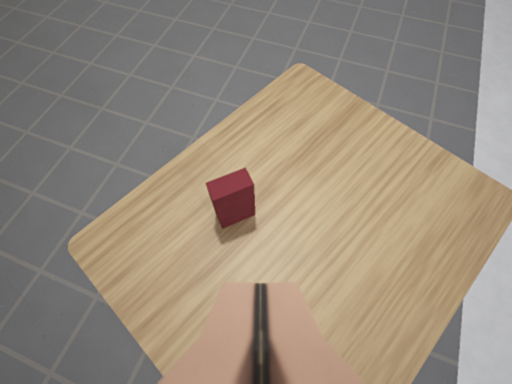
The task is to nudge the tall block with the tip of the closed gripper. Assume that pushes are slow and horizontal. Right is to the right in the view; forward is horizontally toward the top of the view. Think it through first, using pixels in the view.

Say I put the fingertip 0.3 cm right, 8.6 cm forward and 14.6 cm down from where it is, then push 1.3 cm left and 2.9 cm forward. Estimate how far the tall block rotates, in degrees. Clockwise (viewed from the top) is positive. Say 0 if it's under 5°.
Center of mass: (232, 200)
Path: (263, 225) to (249, 195)
Looking along the push, its line passes 1.7 cm right of the center of mass.
Pushing on the right turns it counterclockwise.
Answer: -48
